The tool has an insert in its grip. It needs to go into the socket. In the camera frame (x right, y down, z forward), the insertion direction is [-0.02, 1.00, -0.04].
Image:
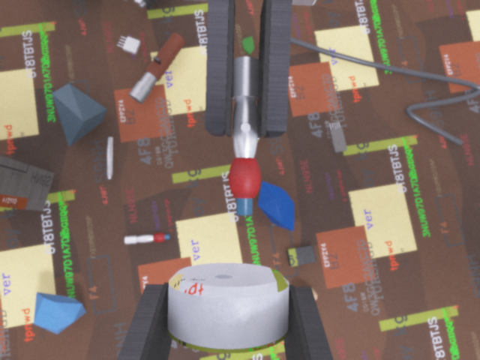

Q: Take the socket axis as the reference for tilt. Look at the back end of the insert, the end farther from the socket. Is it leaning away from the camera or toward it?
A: Toward it
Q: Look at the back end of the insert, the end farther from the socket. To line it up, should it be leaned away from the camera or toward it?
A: Away
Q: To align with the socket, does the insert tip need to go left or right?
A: left
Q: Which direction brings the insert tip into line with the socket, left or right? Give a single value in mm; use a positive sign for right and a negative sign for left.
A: -5.6
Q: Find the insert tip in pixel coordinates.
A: [244, 214]
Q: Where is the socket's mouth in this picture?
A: [223, 276]
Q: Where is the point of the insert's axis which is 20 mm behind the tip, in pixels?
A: [245, 146]
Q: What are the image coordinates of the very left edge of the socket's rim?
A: [214, 276]
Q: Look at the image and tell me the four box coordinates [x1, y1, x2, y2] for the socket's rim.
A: [214, 274, 233, 278]
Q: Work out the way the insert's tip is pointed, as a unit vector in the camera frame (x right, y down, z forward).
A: [-0.01, 1.00, 0.02]
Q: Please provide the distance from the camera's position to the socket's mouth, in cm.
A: 10.7 cm
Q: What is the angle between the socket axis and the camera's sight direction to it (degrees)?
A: 76.8
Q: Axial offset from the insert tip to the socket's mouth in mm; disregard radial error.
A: 18.3 mm
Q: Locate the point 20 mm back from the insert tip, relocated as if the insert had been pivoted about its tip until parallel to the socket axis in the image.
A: [245, 146]
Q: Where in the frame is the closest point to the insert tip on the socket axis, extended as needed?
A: [225, 213]
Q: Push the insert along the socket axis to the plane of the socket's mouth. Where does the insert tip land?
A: [242, 277]
